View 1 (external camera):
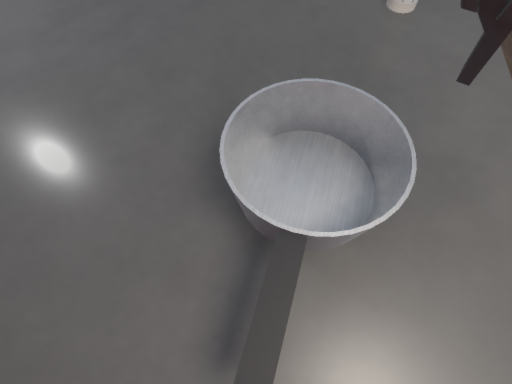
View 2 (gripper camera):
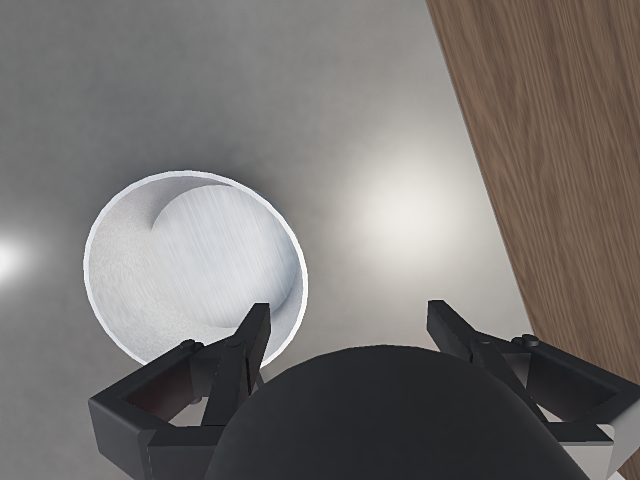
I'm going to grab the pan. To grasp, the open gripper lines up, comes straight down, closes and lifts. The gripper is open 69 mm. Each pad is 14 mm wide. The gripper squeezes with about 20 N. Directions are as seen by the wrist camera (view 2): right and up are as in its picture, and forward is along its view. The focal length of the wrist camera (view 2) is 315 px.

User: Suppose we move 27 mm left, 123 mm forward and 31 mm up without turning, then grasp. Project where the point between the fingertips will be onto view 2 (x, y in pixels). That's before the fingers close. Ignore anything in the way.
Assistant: [302, 243]

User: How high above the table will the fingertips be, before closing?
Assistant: 26 mm

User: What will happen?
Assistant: It swings in the fingers, since they grip too far from its center of mass.
